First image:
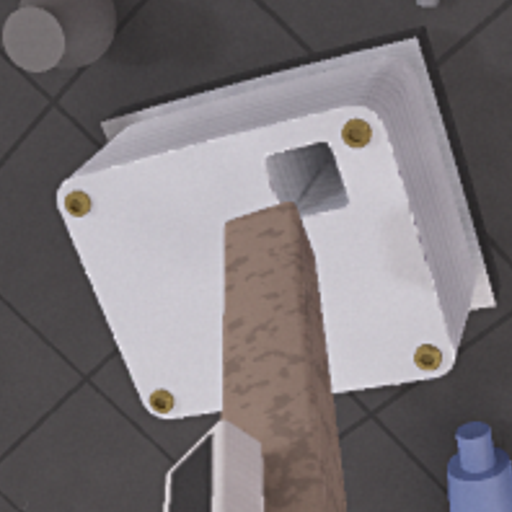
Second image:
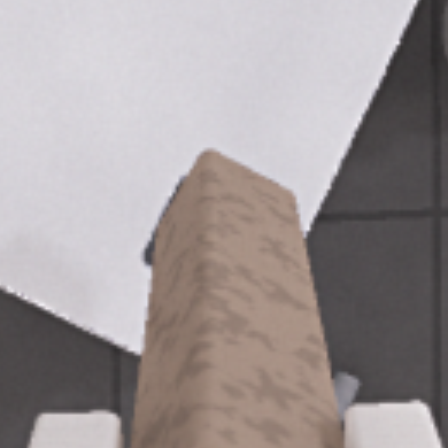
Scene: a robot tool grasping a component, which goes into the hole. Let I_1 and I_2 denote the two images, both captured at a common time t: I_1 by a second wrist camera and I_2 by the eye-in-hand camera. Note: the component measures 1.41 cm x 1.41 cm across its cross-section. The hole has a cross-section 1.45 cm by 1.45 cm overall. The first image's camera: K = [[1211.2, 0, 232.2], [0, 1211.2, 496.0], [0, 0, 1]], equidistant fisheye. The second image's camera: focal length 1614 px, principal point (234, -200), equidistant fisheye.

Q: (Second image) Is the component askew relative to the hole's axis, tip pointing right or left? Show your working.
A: Tip at (226, 216)
50 mm back along its center line: (230, 348)
If it were straight, that would be at (349, 254)
The difference has a component of 112.2 px left
At about 9.66 px/mm, that's 112.2 / 9.66 = 11.6 mm
Its tail end leans asin(11.6 / 50) = 13° that way, so its tip points right
=> Right

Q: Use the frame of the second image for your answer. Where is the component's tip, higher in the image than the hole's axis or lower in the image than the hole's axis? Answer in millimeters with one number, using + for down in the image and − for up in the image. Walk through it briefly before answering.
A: Tip at (226, 216), hole at (206, 238)
Gap along the axis ≈ 19.7 mm
Pushed straight in, it lands at (192, 205)
Its miss has a component of 33.9 px up in the image
Scale that way ≈ 6.98 px/mm
Offset = 33.9 / 6.98 = 4.9 mm
=> -4.9

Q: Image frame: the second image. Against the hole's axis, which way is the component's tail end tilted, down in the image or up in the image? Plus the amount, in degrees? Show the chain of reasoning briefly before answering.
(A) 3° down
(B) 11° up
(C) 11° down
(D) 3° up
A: Tip at (226, 216)
50 mm back along its center line: (230, 348)
If it were straight, that would be at (349, 254)
The difference has a component of 93.0 px down in the image
At about 9.81 px/mm, that's 93.0 / 9.81 = 9.5 mm
Its tail end leans asin(9.5 / 50) = 11° that way, so its tip points up in the image
=> C

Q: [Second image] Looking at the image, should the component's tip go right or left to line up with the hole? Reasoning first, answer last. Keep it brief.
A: Tip at (226, 216), hole at (206, 238)
Gap along the axis ≈ 19.7 mm
Pushed straight in, it lands at (192, 205)
Its miss has a component of 14.2 px left
Scale that way ≈ 6.9 px/mm
Offset = 14.2 / 6.9 = 2.1 mm
=> Right
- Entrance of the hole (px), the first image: (306, 181)
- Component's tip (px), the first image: (270, 242)
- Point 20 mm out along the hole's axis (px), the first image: (279, 220)
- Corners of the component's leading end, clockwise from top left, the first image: (221, 222), (293, 198), (317, 262), (247, 284)
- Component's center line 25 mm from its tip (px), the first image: (274, 306)
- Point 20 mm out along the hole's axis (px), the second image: (242, 252)
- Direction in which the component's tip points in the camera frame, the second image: [-0.01, -0.01, 1.00]
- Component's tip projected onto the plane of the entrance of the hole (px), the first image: (297, 203)

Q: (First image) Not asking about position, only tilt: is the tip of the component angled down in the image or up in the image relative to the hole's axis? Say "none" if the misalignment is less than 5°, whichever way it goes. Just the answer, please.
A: none

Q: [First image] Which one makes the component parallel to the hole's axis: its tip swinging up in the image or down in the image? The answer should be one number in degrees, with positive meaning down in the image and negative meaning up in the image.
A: 1
